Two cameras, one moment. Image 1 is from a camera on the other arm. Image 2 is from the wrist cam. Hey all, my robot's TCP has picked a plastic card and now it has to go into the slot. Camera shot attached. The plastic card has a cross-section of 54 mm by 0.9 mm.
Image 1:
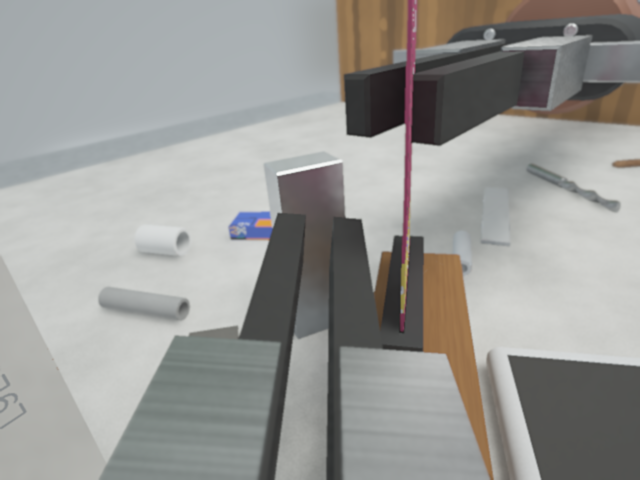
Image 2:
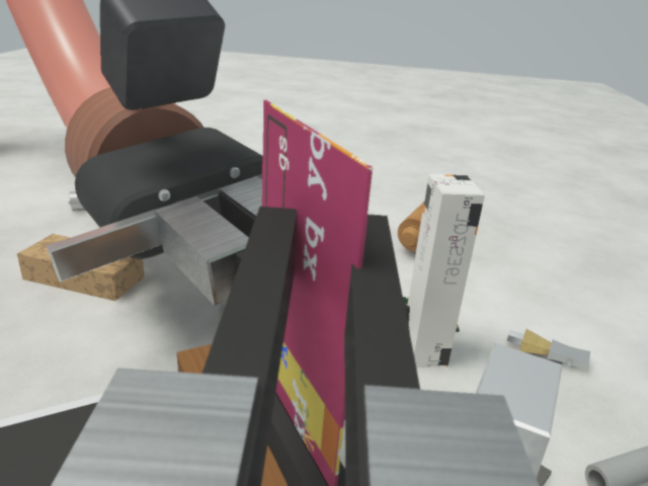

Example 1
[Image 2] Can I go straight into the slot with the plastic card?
Yes. It's lined up and straight, so slide it straight in.
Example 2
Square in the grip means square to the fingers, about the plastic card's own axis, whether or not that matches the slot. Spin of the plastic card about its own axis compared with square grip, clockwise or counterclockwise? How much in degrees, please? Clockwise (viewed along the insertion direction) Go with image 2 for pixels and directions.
28° counterclockwise
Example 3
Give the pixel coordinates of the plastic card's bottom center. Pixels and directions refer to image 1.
(405, 279)
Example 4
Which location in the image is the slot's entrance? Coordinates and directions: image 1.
(405, 279)
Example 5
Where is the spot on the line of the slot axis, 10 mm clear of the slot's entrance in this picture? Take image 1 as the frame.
(406, 254)
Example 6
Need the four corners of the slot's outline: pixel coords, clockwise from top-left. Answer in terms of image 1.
(406, 242), (410, 242), (404, 331), (399, 331)
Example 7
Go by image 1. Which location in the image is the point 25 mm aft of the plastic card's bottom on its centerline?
(407, 211)
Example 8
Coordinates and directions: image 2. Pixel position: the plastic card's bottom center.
(292, 418)
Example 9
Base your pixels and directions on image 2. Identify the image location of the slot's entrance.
(292, 419)
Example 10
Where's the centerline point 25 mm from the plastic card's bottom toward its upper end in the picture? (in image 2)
(296, 350)
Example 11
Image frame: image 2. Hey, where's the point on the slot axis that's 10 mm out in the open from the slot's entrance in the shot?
(294, 392)
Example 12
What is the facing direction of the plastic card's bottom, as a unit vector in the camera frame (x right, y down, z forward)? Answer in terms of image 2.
[-0.07, 0.89, 0.45]
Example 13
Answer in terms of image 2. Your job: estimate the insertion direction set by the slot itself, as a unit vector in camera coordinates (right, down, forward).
[-0.07, 0.89, 0.45]
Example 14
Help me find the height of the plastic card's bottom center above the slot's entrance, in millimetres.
0.2
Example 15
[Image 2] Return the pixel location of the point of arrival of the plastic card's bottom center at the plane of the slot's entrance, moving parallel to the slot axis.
(292, 419)
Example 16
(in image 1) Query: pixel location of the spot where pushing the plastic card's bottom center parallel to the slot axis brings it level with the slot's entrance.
(405, 279)
